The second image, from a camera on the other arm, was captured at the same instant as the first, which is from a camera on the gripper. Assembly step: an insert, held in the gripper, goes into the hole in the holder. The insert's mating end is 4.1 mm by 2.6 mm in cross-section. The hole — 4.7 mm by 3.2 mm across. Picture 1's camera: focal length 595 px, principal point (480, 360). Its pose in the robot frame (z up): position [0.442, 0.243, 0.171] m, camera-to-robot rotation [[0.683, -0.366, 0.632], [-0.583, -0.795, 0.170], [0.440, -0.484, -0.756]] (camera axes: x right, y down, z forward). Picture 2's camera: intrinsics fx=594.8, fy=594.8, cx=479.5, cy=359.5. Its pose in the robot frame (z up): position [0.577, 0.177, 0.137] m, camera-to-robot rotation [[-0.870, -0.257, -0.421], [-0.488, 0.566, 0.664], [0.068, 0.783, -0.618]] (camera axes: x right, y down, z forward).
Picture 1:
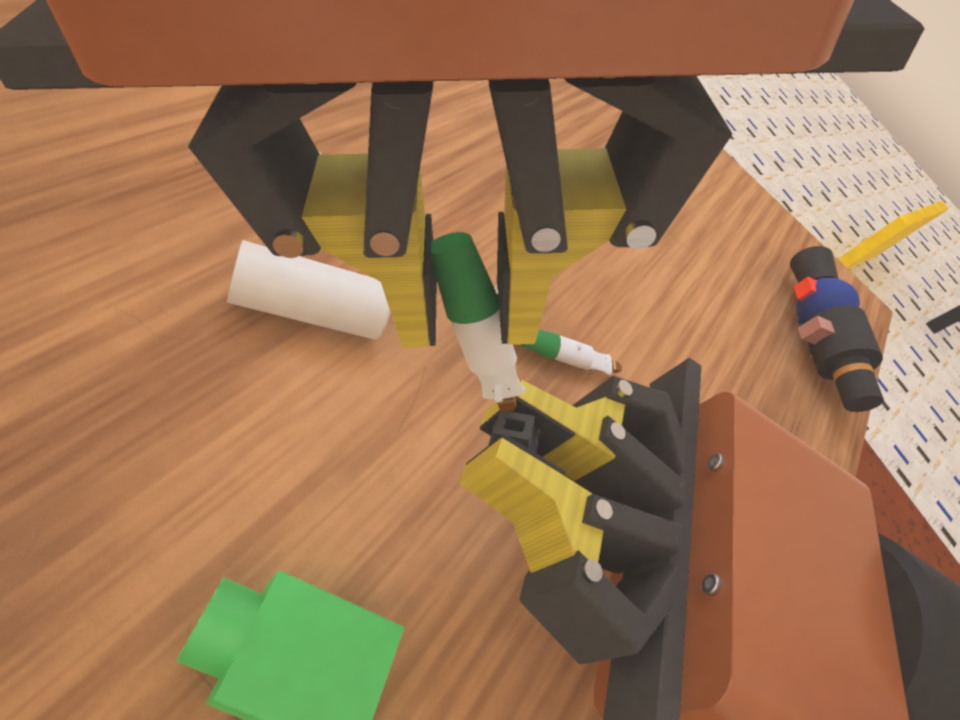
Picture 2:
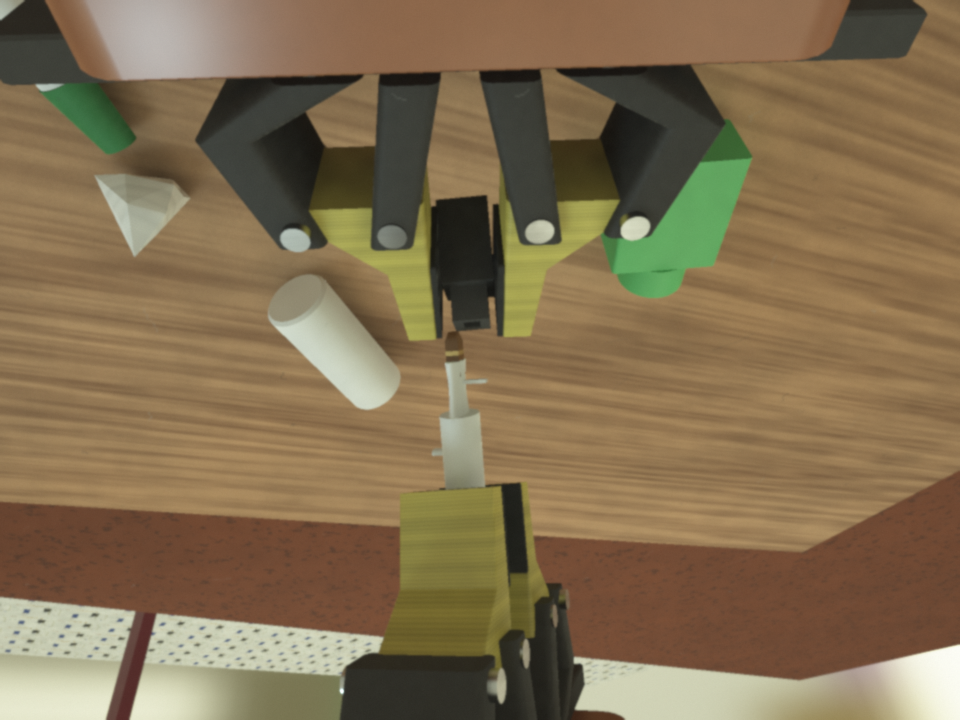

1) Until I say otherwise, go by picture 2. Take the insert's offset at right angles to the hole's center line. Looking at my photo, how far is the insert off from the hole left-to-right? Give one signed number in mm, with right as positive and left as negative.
-4 mm
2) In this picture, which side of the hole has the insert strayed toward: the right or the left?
It has strayed toward the left.
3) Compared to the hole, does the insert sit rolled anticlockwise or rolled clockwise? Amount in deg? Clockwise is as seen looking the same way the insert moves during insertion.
11° anticlockwise
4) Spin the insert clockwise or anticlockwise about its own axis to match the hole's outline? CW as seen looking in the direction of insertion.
Clockwise
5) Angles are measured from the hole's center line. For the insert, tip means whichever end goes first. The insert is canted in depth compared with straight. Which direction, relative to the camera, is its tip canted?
Toward the camera
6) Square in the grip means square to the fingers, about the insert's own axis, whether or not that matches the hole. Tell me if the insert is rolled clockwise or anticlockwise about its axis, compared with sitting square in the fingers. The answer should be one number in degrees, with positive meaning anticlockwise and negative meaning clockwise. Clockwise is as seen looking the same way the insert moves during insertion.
-5
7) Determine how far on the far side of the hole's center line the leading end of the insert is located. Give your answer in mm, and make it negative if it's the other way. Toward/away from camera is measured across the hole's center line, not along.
2
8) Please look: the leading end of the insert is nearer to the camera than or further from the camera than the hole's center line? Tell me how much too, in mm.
2 mm further
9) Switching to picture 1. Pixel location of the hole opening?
(514, 424)
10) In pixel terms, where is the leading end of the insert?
(509, 408)
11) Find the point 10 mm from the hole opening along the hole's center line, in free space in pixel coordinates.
(516, 398)
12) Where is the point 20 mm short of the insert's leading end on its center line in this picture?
(488, 351)
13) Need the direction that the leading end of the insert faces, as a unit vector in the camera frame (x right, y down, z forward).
[0.26, 0.69, 0.68]
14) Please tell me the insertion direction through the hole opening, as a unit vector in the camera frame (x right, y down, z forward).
[0.01, 0.66, 0.75]
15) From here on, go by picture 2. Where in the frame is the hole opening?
(472, 325)
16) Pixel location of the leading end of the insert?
(453, 331)
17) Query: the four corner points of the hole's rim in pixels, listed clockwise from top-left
(463, 322), (479, 321), (480, 327), (465, 328)
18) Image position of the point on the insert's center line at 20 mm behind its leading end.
(461, 431)
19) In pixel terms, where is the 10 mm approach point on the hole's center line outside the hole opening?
(476, 376)
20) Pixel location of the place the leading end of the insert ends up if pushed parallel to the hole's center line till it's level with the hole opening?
(452, 329)
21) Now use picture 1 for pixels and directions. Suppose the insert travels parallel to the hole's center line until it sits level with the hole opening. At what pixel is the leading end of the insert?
(509, 409)
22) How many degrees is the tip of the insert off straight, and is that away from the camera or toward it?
3°, toward the camera
